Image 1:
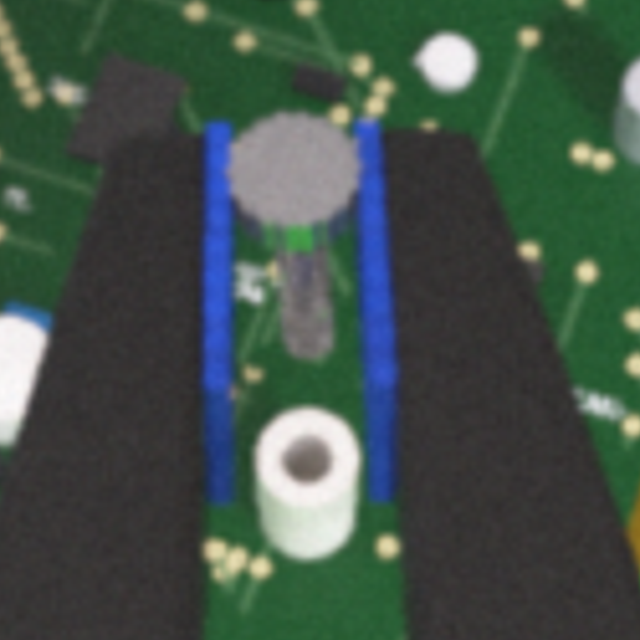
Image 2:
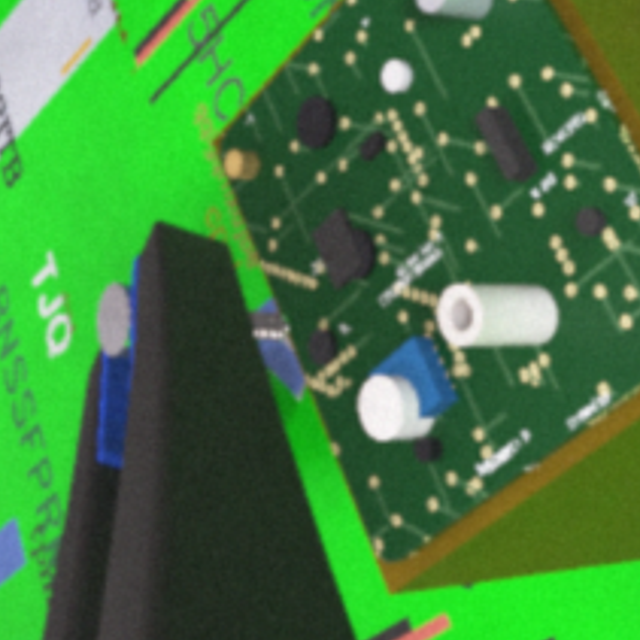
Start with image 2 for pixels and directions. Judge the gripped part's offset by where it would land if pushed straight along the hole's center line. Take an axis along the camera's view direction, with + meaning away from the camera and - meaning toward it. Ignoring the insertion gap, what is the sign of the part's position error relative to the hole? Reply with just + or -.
-

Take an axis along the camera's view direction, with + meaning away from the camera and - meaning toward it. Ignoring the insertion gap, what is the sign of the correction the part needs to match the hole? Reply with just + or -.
+

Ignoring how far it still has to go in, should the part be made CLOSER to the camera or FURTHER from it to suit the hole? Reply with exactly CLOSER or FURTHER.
FURTHER

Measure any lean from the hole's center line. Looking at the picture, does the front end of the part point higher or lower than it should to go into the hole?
lower

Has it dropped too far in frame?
Yes

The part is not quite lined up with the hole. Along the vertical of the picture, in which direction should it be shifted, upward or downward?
Upward

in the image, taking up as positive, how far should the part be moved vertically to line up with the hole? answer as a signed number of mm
+1.2 mm

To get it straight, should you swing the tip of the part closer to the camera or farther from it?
farther

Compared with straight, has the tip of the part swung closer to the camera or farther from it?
closer
